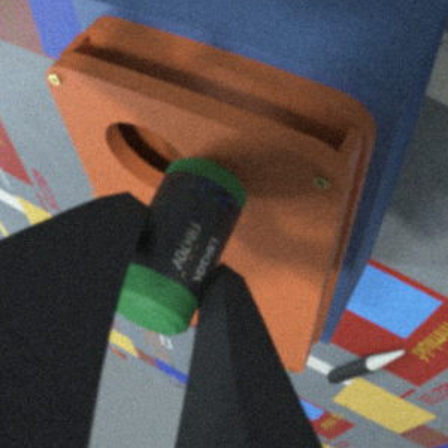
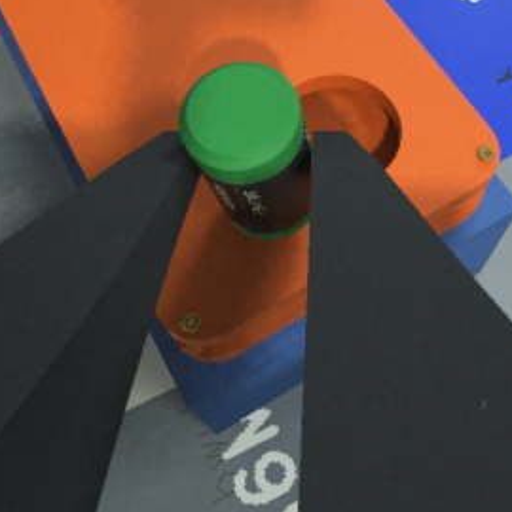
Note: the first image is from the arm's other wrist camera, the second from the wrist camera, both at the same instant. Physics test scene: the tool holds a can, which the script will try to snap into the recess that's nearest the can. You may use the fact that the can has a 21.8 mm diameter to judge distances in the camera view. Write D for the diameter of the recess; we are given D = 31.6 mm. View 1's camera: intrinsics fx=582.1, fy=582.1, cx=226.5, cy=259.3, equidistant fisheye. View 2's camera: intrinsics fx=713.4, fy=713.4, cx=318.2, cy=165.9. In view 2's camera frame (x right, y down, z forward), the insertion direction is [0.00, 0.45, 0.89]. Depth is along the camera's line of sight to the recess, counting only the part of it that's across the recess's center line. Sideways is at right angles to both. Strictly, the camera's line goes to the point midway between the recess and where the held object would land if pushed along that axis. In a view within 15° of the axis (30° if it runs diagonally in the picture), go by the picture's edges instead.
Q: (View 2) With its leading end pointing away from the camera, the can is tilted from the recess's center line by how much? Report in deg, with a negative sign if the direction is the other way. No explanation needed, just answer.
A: 2
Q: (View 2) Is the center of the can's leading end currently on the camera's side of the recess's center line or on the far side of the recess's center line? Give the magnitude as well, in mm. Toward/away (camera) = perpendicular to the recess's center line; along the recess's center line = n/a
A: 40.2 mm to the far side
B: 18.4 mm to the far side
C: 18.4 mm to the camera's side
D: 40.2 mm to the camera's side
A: C
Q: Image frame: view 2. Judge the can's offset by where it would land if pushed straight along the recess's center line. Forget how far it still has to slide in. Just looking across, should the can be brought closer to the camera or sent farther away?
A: farther away
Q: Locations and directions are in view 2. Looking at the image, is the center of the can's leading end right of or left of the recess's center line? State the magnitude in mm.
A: Left, 15.1 mm
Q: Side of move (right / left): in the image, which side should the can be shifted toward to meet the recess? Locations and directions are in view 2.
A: Right
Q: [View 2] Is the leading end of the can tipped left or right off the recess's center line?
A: Right
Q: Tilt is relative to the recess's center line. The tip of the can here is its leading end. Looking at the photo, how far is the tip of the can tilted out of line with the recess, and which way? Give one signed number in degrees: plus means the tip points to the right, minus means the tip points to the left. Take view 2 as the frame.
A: 6°
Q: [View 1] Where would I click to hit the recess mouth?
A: (150,161)
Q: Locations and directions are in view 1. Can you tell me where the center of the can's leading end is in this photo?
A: (210,178)
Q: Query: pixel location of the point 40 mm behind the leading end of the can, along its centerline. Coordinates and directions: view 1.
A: (143,315)
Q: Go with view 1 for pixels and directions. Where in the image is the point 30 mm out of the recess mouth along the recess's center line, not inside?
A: (91,243)
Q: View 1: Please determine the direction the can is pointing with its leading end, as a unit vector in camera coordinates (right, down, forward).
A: [0.38, -0.84, 0.38]
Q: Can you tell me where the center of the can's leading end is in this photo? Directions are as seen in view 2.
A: (273,196)
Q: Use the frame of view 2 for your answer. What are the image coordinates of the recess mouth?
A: (336,129)
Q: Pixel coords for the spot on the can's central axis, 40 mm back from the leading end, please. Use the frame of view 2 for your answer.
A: (237,110)
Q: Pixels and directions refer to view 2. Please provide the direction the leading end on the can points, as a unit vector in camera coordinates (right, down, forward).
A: [0.10, 0.41, 0.91]
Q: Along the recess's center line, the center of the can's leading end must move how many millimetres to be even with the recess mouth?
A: 2.6 mm
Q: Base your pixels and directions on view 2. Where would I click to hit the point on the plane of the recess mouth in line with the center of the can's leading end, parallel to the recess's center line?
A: (274,201)
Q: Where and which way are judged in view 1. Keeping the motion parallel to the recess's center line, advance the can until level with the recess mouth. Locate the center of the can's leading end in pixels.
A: (215,171)
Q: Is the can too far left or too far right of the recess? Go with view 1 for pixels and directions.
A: right
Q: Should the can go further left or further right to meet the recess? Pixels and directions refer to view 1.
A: left
